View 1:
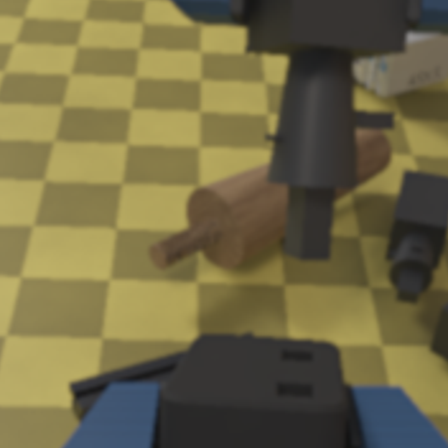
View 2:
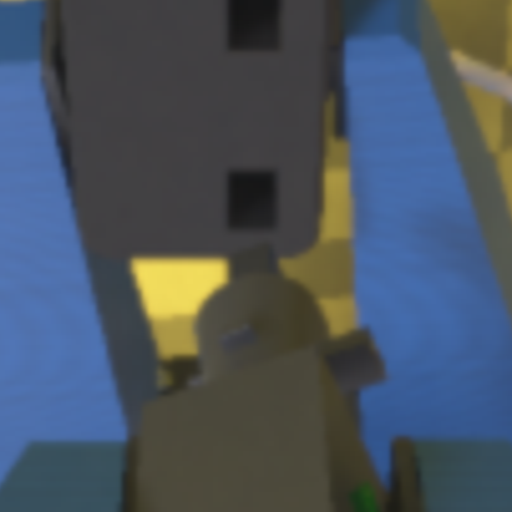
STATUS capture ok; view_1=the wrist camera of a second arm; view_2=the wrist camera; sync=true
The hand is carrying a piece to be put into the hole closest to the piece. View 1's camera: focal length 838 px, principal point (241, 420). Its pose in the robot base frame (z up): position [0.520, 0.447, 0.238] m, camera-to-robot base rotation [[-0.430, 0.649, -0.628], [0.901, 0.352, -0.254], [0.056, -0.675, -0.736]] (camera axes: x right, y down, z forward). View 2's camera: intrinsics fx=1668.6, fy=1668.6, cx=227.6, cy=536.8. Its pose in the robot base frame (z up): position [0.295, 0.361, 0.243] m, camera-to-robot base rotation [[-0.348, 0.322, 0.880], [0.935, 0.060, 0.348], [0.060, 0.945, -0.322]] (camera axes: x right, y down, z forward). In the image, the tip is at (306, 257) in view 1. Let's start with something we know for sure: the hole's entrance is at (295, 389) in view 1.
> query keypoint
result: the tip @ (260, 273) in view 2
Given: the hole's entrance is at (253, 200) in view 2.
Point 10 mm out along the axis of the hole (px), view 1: (300, 320)
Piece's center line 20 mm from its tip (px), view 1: (317, 105)
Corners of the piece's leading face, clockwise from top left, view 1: (283, 254), (312, 254), (330, 260), (300, 260)
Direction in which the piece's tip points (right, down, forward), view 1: [-0.05, 0.95, 0.32]
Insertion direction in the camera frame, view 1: [-0.05, 0.95, 0.32]
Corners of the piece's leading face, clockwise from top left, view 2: (226, 255), (268, 239), (293, 291), (251, 306)
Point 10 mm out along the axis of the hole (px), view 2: (255, 252)
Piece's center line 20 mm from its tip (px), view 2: (265, 401)
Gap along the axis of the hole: 18 mm
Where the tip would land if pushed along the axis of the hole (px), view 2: (256, 175)
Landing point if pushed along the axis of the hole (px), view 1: (297, 383)
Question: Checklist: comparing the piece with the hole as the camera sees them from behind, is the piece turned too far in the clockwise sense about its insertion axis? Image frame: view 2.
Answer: No
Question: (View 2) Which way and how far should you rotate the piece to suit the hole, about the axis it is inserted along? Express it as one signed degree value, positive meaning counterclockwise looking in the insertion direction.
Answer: -23°
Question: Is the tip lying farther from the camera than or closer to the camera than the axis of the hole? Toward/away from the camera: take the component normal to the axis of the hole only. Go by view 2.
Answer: Closer
